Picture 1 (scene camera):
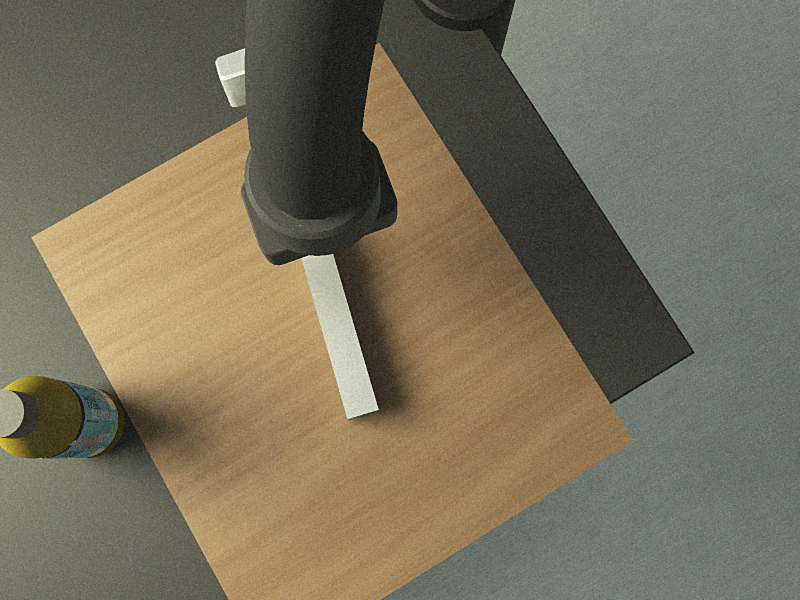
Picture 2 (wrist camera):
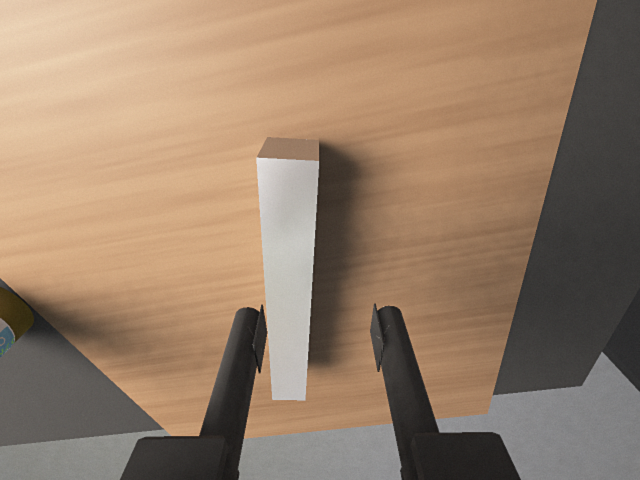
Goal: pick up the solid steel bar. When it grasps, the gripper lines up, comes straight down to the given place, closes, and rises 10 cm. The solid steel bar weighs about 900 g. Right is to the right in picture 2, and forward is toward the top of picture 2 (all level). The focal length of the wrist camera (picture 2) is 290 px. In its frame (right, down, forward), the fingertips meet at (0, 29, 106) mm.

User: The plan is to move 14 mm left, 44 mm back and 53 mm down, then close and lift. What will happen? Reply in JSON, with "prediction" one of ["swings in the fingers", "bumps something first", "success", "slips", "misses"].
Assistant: {"prediction": "success"}

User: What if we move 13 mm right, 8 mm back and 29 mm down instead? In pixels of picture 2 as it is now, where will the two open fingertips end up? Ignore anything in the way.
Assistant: (304, 281) and (388, 280)

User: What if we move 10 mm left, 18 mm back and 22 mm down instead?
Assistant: (255, 308) and (339, 307)

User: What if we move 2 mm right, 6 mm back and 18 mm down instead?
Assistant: (277, 295) and (368, 294)

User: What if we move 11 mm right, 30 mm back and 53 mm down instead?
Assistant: (302, 281) and (370, 280)

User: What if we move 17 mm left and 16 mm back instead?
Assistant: (225, 347) and (323, 346)

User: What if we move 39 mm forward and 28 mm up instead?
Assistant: (227, 297) and (410, 296)

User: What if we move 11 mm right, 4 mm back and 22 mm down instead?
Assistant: (298, 285) and (387, 284)

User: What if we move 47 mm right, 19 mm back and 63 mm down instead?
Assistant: (365, 256) and (431, 255)
